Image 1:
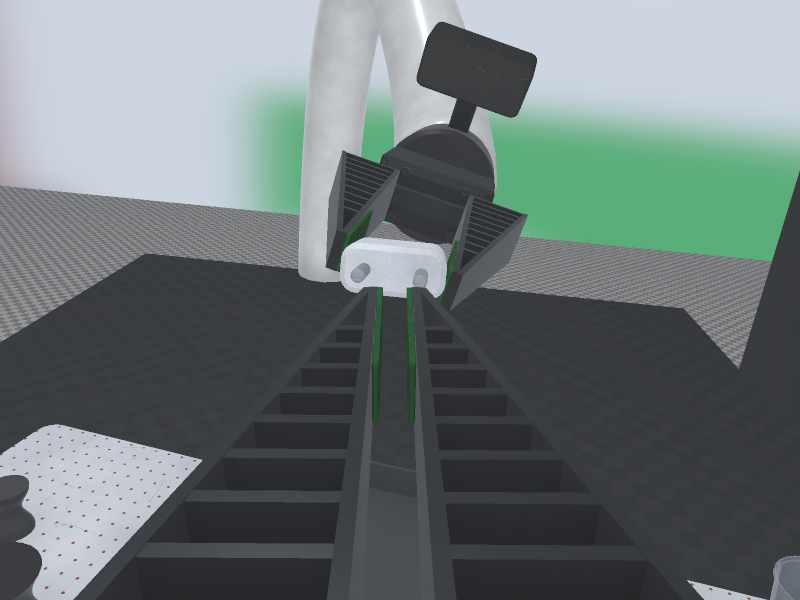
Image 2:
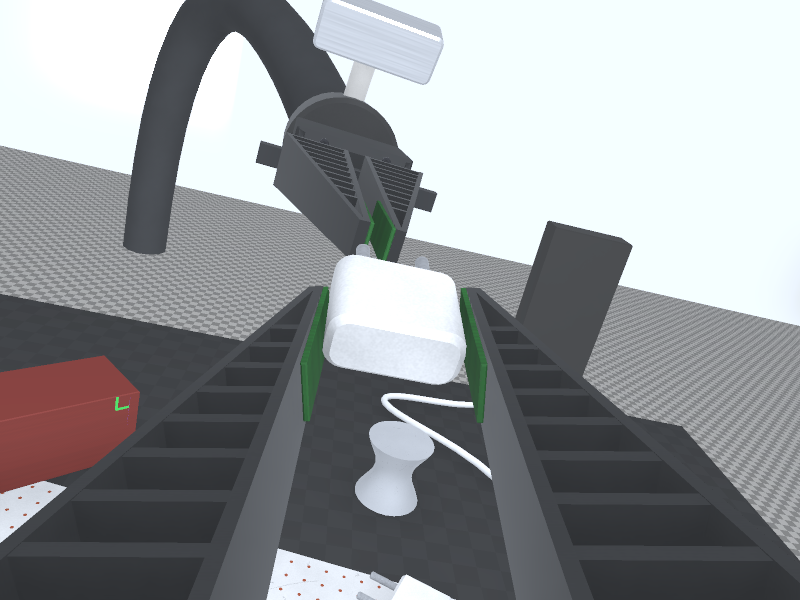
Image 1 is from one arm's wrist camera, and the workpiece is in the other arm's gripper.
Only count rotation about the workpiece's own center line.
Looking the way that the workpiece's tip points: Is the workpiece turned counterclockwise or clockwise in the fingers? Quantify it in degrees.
14° clockwise
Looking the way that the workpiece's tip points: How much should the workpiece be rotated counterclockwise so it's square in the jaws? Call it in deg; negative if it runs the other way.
14
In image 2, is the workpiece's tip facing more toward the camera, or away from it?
Away
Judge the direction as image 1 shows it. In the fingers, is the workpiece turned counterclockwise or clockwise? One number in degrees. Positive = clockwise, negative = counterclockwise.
-14
